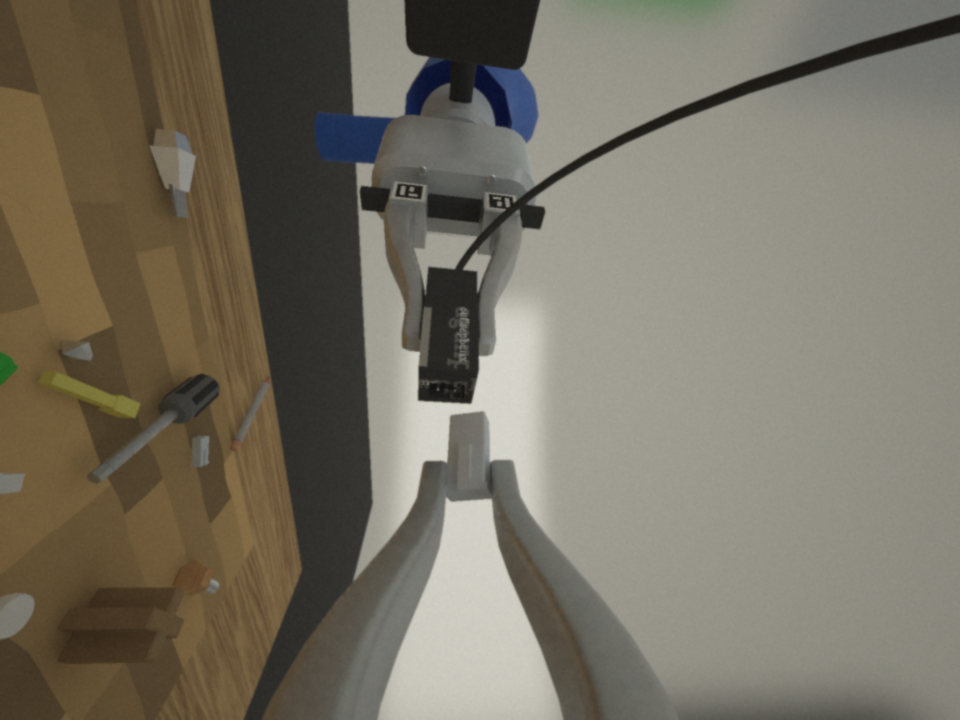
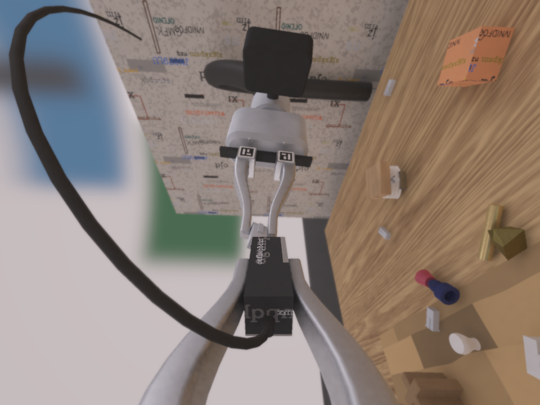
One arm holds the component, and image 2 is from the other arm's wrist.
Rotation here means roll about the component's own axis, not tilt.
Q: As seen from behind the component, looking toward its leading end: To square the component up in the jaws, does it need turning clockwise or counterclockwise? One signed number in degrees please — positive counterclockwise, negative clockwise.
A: -15
